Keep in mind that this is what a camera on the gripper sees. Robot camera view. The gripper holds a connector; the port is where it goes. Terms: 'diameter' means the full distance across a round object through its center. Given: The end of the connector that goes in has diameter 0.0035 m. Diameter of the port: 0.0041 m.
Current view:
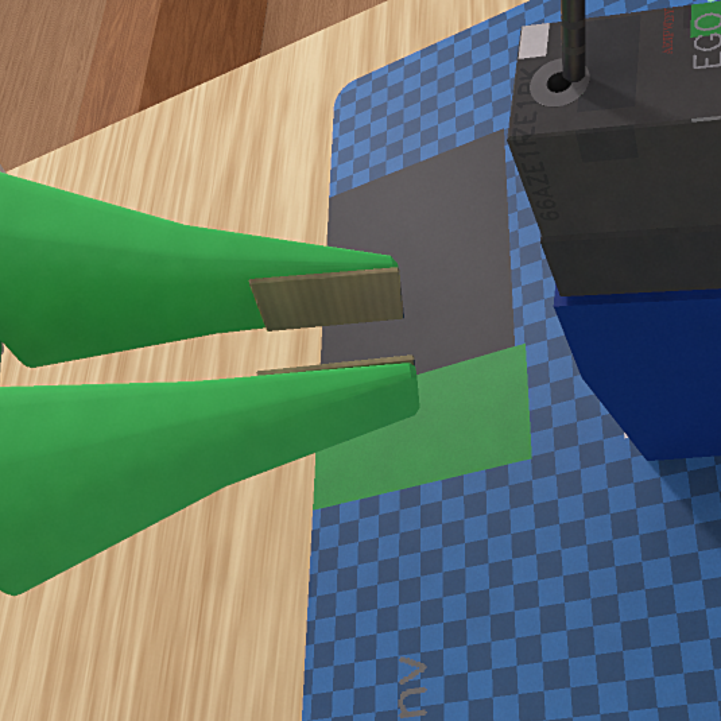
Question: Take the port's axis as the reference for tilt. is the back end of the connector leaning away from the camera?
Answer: yes
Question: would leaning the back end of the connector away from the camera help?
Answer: no
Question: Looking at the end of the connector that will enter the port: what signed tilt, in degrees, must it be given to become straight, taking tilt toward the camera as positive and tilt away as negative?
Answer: -12°
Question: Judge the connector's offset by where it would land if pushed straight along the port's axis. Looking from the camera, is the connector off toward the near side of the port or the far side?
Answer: Near side
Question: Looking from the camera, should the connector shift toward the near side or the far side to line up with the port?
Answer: Far side
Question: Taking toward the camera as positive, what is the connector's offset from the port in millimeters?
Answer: 0.6 mm
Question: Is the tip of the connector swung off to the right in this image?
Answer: No.
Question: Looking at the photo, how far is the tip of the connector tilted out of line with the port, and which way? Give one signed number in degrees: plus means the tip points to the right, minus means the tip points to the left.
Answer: -13°
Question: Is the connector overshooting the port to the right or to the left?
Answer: right
